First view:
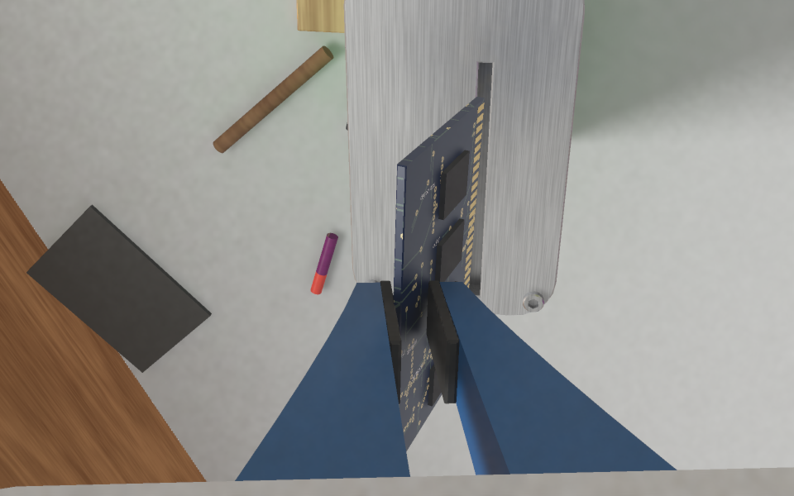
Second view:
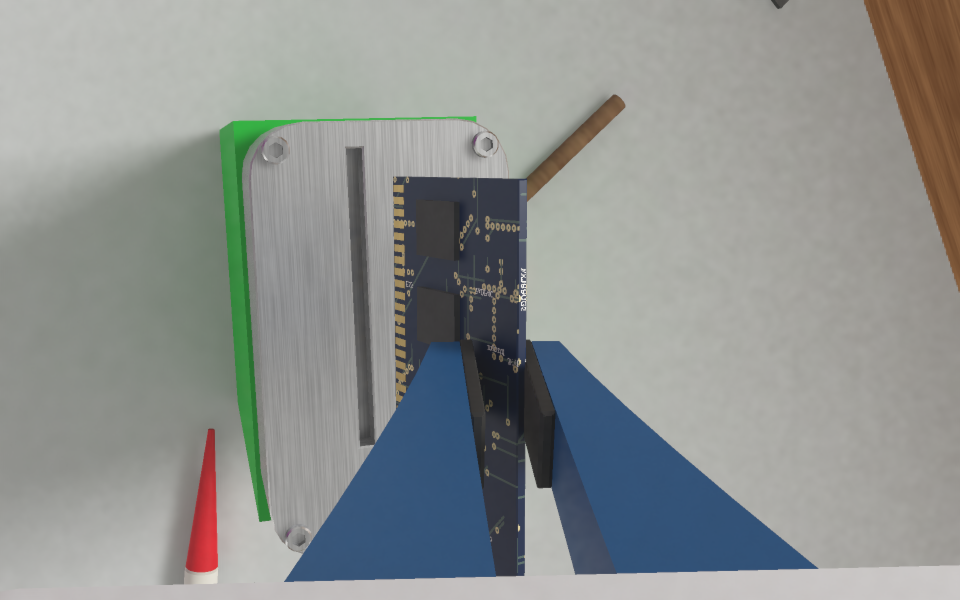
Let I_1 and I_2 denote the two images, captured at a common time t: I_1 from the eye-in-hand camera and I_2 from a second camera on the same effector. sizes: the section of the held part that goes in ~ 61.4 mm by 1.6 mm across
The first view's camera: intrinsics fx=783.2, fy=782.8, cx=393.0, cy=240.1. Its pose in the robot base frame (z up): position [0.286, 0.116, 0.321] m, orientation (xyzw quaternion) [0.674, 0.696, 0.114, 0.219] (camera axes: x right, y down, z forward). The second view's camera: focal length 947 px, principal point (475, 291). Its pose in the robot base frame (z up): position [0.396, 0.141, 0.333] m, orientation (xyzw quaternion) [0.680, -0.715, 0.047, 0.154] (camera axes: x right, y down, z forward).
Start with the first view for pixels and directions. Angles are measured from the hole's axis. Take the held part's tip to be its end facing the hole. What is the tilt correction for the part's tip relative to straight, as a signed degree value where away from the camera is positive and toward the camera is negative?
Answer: +2°

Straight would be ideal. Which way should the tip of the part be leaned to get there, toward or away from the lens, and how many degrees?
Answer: Away from the lens, 2°

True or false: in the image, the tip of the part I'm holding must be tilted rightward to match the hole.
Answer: False

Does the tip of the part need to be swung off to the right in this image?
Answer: No.

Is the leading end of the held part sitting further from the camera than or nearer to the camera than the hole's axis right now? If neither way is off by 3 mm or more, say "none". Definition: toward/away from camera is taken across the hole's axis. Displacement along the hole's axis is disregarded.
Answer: nearer

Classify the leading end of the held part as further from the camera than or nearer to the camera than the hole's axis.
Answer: nearer

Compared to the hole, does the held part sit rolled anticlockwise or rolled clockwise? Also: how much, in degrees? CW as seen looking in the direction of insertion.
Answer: clockwise, 2°

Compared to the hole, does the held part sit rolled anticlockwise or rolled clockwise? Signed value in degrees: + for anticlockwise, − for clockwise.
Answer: -2
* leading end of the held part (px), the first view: (469, 239)
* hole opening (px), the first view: (479, 188)
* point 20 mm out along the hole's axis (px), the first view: (474, 222)
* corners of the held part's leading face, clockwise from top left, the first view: (476, 101), (484, 102), (463, 356), (457, 354)
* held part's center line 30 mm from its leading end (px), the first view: (412, 312)
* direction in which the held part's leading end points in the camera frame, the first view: [0.41, -0.43, 0.81]
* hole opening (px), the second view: (361, 300)
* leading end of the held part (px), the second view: (398, 354)
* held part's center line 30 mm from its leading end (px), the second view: (493, 389)
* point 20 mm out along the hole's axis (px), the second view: (379, 317)
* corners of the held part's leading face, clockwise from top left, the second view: (392, 182), (400, 182), (404, 518), (396, 520)
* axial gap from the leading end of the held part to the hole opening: 36.4 mm
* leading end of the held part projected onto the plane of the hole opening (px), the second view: (362, 319)
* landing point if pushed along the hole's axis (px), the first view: (479, 173)
